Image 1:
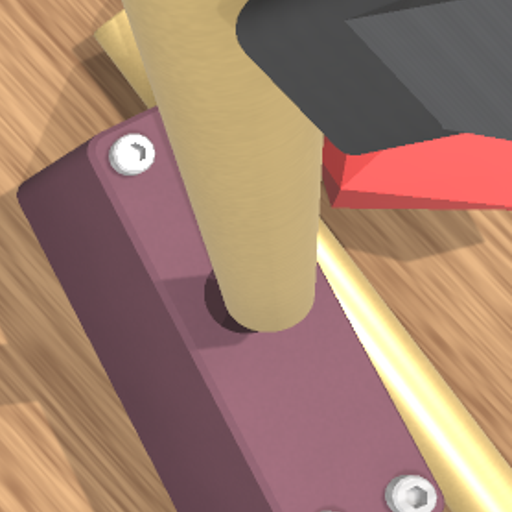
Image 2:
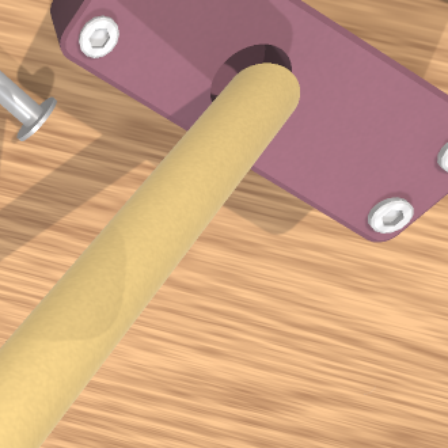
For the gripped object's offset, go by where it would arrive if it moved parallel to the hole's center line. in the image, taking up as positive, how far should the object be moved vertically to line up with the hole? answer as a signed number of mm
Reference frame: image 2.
+1 mm

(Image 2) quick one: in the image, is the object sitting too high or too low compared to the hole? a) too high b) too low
b

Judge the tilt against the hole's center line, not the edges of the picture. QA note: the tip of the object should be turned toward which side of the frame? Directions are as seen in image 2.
Left

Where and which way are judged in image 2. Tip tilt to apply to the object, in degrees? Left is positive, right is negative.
+28.2°

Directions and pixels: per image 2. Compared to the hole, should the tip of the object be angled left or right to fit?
Left.

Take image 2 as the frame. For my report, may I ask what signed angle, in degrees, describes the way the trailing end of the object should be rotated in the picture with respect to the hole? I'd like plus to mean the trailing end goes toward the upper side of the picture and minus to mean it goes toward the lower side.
+14.4°

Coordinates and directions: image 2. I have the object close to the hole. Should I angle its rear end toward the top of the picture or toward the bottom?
Top
